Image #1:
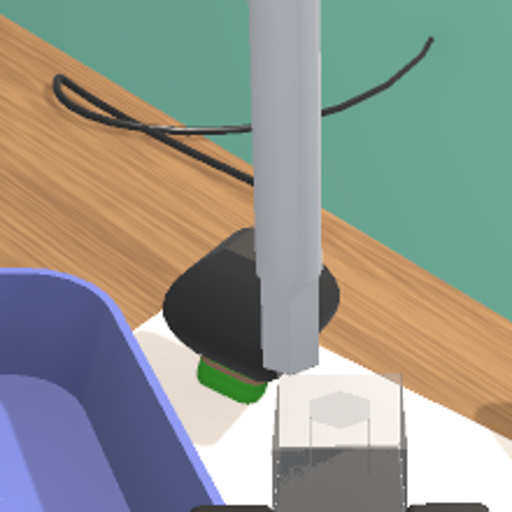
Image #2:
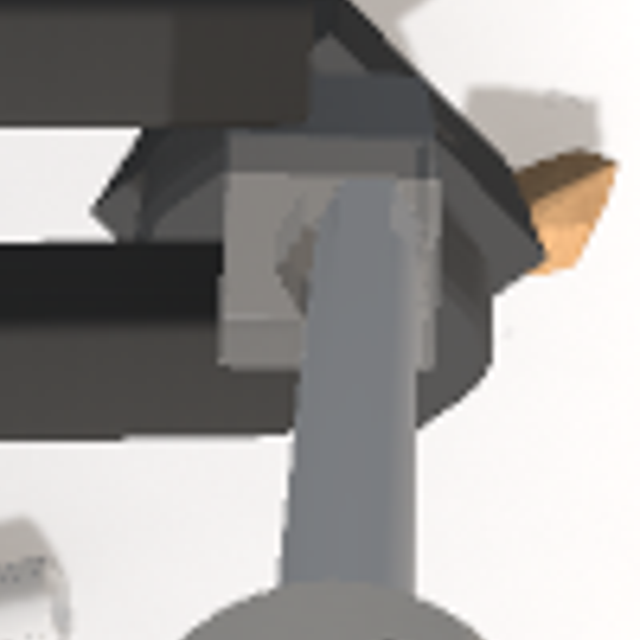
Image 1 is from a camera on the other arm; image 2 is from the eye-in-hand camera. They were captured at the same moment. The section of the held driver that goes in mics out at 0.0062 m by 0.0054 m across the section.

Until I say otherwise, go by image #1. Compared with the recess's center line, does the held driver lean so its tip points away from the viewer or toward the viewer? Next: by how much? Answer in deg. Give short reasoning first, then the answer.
Tip at x=290, y=360
30 mm back along its center line: x=285, y=70
If it were straight, that would be at x=285, y=64
The difference has a component of 4.7 px toward the viewer
At about 3.15 px/mm, that's 4.7 / 3.15 = 1.5 mm
Its back end leans asin(1.5 / 30) = 3° that way, so its tip points away from the viewer
Final answer: Away, 3°

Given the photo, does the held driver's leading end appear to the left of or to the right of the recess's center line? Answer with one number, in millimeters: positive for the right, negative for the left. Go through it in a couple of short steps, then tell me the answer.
Tip at x=290, y=360, recess at x=339, y=409
Gap along the axis ≈ 4.3 mm
Pushed straight in, it lands at x=291, y=398
Its miss has a component of 48.5 px to the left
Scale that way ≈ 10.21 px/mm
Offset = 48.5 / 10.21 = 4.8 mm
Final answer: -4.8

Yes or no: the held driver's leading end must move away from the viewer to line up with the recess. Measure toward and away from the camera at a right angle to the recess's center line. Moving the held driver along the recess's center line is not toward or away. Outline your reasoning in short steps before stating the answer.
Image #1: tip at x=290, y=360, recess at x=339, y=409
Image #2: tip at x=368, y=221, recess at x=330, y=272
Let g be the gap along the axis, d the offset away from image #1's camera, and s the offset to the right in image #1
s ≈ -4.8 mm
In image #1 it looks 4.7 mm out along the axis: 0.85 g + 0.53 d + 0.01 s = 4.7
In image #2 it looks 2.5 mm across the axis (right is positive): 1.0 d - 0.07 s = 2.5
Solving: g = 4.2 mm, d = 2.2 mm
Final answer: No
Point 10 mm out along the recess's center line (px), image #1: x=339, y=317
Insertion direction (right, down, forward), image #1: [-0.01, 0.95, 0.32]
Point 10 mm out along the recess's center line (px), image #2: x=333, y=327
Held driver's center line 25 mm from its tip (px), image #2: x=359, y=366
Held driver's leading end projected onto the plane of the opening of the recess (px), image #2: x=366, y=199
